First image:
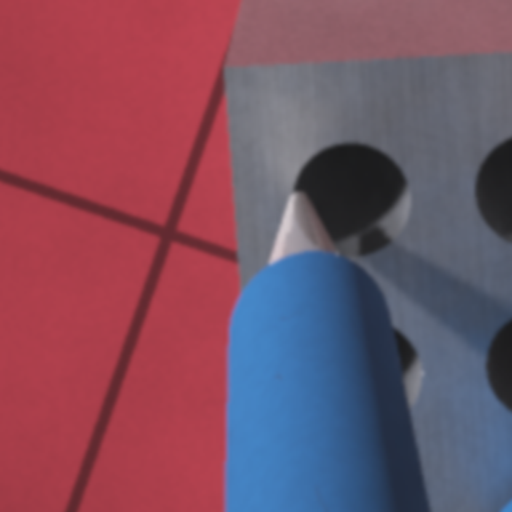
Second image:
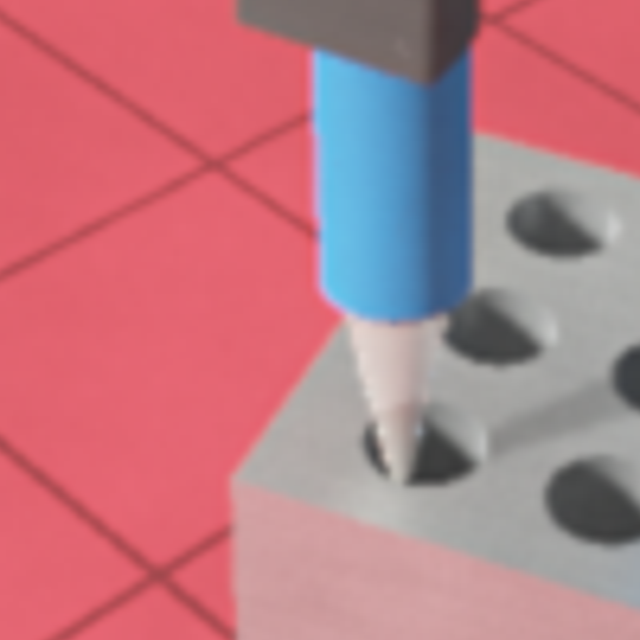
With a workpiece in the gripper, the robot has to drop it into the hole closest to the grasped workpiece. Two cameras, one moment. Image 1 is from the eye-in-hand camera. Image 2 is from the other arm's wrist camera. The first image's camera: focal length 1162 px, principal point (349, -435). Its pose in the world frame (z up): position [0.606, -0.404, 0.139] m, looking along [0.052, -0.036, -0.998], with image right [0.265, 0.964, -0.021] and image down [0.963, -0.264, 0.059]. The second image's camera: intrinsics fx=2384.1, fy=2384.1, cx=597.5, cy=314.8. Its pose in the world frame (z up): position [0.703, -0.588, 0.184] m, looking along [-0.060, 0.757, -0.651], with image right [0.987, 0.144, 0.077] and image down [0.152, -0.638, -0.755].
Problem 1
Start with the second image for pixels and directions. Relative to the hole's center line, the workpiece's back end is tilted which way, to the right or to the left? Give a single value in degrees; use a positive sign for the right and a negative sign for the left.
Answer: -2

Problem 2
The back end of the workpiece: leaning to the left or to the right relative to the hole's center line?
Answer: Left

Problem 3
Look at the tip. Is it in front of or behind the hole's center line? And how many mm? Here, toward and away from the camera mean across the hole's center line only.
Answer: In front, 5 mm

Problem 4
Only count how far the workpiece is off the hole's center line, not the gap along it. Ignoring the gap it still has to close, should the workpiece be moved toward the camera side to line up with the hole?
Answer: No

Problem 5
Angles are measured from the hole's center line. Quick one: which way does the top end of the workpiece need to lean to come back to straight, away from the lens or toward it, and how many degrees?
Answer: Toward the lens, 8°
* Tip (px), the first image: (298, 201)
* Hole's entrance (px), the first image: (351, 200)
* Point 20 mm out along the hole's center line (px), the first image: (346, 343)
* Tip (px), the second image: (400, 475)
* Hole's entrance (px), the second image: (425, 443)
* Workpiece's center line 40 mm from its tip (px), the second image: (393, 97)
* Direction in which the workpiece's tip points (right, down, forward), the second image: [-0.03, 0.84, 0.54]
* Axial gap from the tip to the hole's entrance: 0 mm
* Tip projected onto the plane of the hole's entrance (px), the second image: (400, 477)
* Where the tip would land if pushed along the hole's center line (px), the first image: (298, 200)

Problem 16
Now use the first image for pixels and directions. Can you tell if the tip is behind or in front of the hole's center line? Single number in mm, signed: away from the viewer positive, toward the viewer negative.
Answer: 0
